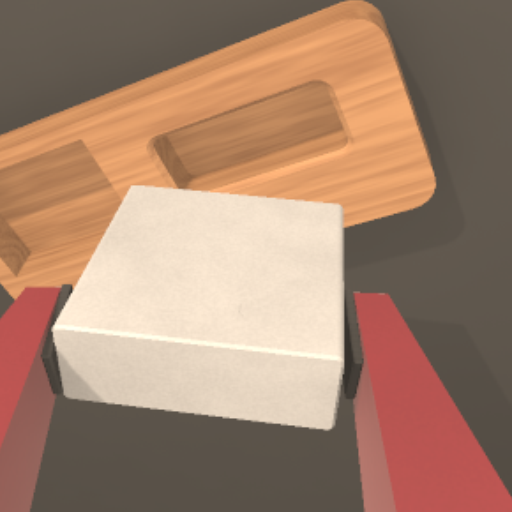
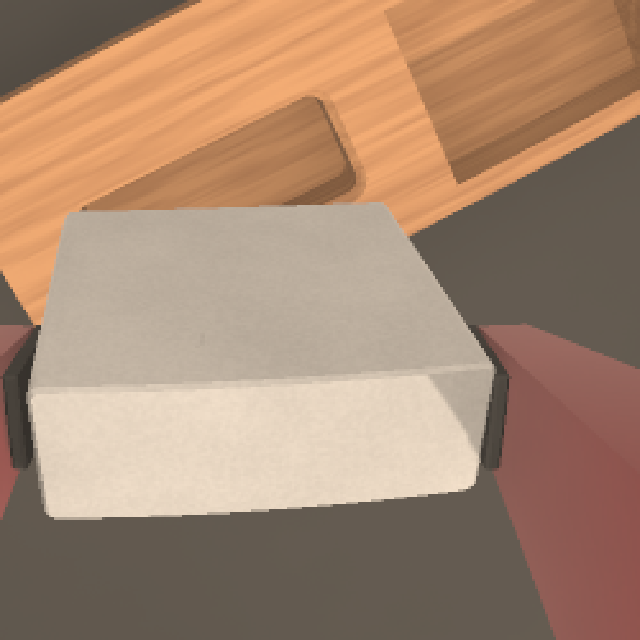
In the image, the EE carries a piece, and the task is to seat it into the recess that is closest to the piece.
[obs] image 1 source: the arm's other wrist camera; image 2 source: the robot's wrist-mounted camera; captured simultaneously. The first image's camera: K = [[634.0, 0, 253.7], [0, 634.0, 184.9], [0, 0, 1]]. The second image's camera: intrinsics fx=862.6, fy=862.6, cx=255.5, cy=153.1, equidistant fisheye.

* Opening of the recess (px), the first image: [248, 146]
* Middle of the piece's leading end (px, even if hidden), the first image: [234, 225]
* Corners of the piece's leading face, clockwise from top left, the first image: [132, 185], [341, 205], [333, 264], [136, 244]
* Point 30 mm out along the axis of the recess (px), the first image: [236, 200]
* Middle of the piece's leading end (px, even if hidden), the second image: [228, 260]
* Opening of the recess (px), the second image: [218, 201]
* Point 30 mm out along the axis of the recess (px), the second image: [227, 248]
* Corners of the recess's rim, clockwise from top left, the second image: [71, 213], [318, 91], [363, 188], [124, 304]
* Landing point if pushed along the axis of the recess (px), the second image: [215, 195]
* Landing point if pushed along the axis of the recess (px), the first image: [250, 150]

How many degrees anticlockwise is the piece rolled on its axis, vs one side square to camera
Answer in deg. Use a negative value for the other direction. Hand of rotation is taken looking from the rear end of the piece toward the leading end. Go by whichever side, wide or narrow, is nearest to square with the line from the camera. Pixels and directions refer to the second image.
-10

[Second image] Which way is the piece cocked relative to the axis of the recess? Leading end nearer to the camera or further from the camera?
Nearer

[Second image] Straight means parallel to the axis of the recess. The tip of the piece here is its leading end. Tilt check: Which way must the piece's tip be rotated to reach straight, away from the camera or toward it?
The tip must be rotated 4° away from the camera.

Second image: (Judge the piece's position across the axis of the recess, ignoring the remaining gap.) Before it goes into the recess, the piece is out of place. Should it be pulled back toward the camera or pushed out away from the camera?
Pushed out

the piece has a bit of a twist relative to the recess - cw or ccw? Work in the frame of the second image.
cw

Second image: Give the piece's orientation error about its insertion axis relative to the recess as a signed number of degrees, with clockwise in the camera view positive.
26°

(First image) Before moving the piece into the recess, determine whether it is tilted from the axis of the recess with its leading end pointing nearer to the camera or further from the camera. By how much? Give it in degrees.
Further, 4°

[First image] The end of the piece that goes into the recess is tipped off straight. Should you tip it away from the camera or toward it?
toward

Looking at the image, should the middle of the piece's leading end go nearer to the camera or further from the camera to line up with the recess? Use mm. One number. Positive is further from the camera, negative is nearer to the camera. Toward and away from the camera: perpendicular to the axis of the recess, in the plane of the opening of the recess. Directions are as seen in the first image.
-1

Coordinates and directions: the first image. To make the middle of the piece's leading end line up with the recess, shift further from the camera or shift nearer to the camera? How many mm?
Nearer, 1 mm
